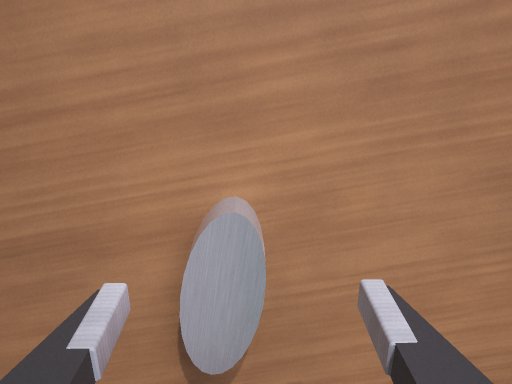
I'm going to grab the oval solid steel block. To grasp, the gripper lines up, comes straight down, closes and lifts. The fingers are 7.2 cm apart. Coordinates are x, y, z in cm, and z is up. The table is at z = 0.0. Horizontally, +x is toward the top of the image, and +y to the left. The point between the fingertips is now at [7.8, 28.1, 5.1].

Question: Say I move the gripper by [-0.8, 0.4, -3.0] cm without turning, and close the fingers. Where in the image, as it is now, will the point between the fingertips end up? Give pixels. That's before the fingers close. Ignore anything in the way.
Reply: [233, 265]

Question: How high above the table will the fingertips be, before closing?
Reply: 2.2 cm

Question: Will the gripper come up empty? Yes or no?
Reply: Yes
